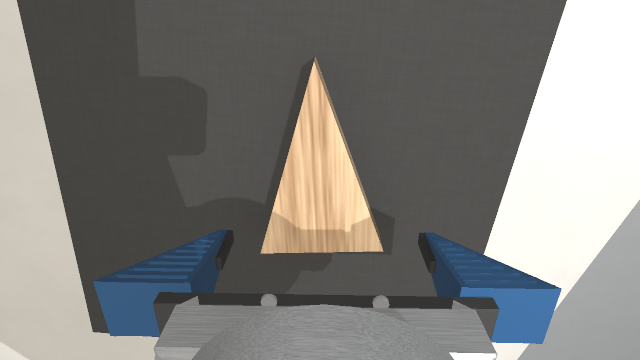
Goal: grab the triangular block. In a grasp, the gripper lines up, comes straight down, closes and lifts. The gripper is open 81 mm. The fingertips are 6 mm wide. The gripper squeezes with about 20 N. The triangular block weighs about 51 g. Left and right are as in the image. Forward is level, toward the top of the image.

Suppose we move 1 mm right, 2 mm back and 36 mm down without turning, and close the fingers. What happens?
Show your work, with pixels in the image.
Open fingertips: [251, 201] and [405, 203]
Their height above the table: 30 mm
Way in: clear.
Between the pads: nothing. They close 9 mm short of it.
Answer: The fingers miss it, and close on air.
